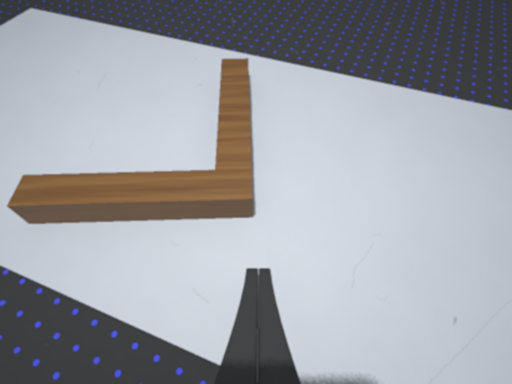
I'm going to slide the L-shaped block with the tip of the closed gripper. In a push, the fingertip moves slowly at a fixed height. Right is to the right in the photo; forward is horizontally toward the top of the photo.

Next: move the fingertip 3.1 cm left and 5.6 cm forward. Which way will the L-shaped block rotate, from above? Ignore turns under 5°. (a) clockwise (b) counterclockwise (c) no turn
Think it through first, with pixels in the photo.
The push goes from (258, 274) to (206, 183).
In the photo, it goes mostly up.
The center of mass is at (188, 155).
The push's line passes through the center of mass.
Pushing up, through the center of mass, slides it with almost no turn.
Answer: c
